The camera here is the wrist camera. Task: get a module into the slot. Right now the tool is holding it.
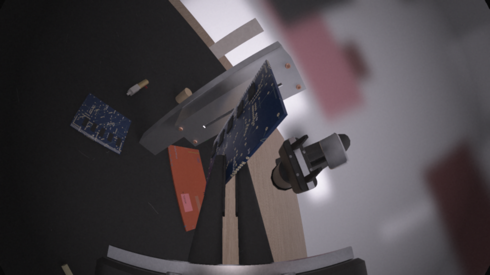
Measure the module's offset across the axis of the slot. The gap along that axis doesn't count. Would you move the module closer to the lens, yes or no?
No

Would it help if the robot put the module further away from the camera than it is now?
Yes

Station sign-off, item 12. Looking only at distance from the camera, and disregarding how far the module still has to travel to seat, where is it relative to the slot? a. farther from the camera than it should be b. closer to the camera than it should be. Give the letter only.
b

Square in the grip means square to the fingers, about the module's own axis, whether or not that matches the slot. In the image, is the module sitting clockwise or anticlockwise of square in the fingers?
clockwise

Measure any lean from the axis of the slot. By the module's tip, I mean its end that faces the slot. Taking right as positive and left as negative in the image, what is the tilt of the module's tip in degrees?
1.6°

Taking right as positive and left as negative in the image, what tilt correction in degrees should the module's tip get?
-1.6°

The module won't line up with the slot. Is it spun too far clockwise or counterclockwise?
It's spun 27.8° too far counterclockwise.

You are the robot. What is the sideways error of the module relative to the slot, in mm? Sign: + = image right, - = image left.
-2.4 mm
